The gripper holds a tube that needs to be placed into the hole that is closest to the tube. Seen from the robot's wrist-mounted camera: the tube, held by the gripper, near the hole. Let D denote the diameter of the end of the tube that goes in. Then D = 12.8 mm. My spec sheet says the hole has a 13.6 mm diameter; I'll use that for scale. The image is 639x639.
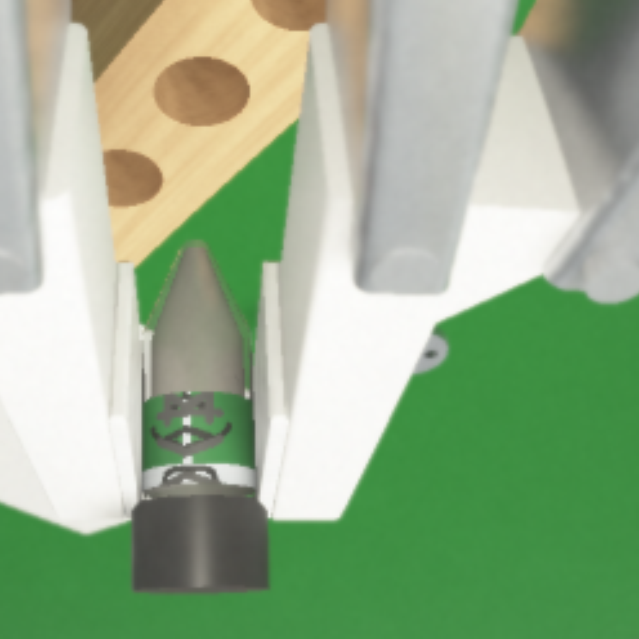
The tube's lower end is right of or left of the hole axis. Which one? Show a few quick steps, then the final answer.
Leading end at (195, 245), hole at (201, 92)
Gap along the axis ≈ 28.4 mm
Pushed straight in, it lands at (195, 88)
Its miss has a component of 6.1 px left
Scale that way ≈ 7.14 px/mm
Offset = 6.1 / 7.14 = 0.9 mm
So: Left
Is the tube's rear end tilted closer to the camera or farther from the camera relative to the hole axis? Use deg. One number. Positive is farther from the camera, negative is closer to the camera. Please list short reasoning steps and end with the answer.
If it were straight, the tube would be seen about 52° from end-on
It's seen about 66° from end-on
Its rear end leans 66 - 52 = 14° farther from the camera, so its leading end points closer to the camera
So: 14
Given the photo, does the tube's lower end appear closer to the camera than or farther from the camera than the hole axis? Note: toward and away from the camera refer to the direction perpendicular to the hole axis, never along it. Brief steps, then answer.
Leading end at (195, 245), hole at (201, 92)
Gap along the axis ≈ 28.4 mm
Pushed straight in, it lands at (195, 88)
Its miss has a component of 4.5 px closer to the camera
Scale that way ≈ 5.15 px/mm
Offset = 4.5 / 5.15 = 0.9 mm
So: Closer
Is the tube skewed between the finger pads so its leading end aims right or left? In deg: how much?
Left, 1°
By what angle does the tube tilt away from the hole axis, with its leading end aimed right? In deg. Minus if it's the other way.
-1
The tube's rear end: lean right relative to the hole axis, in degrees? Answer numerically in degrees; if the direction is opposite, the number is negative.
1
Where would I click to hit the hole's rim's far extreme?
(201, 126)
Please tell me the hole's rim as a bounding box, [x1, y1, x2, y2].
[153, 56, 250, 126]
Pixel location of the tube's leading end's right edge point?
(208, 245)
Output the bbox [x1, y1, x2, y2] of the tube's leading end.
[182, 239, 208, 250]
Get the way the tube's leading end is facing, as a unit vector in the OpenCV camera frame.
[-0.02, -0.98, 0.20]
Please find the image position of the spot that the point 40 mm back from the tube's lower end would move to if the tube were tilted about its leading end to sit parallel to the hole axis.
(194, 561)
